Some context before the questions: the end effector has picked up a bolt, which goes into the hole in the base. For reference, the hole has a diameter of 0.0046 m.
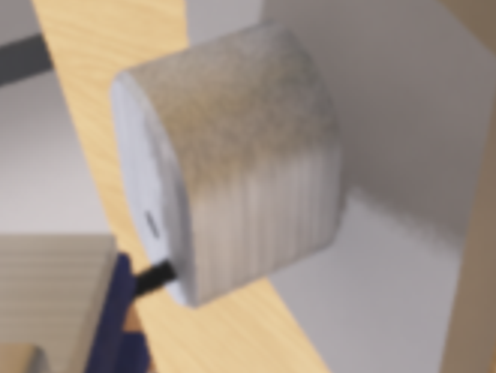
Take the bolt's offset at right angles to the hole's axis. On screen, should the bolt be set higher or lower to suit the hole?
higher
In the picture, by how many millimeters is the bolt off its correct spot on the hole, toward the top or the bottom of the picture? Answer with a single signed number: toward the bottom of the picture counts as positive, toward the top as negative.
+6.8 mm
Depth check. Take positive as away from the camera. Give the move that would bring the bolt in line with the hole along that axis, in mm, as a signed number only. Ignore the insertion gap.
+3.2
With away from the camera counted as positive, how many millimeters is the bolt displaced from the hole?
-3.2 mm
